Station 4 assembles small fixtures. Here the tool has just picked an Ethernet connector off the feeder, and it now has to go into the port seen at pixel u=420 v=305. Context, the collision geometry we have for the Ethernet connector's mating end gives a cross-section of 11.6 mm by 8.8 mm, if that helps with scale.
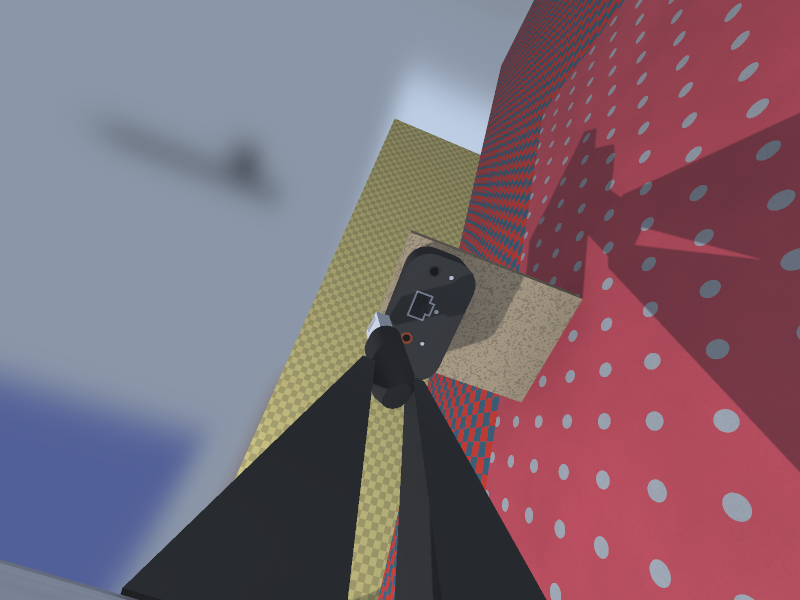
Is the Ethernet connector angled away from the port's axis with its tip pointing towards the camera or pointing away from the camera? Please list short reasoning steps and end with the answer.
Tip at [377, 323]
30 mm back along its center line: [388, 365]
If it were straight, that would be at [371, 353]
The difference has a component of 12.2 px away from the camera
At about 2.29 px/mm, that's 12.2 / 2.29 = 5.3 mm
Its rear end leans asin(5.3 / 30) = 10° that way, so its tip points towards the camera
So: Towards
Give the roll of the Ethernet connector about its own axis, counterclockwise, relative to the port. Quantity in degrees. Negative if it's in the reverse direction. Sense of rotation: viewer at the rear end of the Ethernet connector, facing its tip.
-5
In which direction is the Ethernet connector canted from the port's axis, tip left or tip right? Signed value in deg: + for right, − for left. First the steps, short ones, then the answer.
Tip at [377, 323]
30 mm back along its center line: [388, 365]
If it were straight, that would be at [371, 353]
The difference has a component of 17.0 px right
At about 2.58 px/mm, that's 17.0 / 2.58 = 6.6 mm
Its rear end leans asin(6.6 / 30) = 13° that way, so its tip points left
So: -13
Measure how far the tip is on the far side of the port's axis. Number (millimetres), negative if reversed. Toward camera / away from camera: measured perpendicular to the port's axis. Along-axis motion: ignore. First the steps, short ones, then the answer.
Tip at [377, 323], port at [420, 305]
Gap along the axis ≈ 5.9 mm
Pushed straight in, it lands at [378, 318]
Its miss has a component of 14.4 px away from the camera
Scale that way ≈ 1.93 px/mm
Offset = 14.4 / 1.93 = 7.5 mm
So: 7.5
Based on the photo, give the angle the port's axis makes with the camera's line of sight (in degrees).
20 degrees
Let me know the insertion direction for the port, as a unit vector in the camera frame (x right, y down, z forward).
[0.01, -0.32, 0.95]
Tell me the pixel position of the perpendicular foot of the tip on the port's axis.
[420, 310]
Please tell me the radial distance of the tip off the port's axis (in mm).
21.2 mm
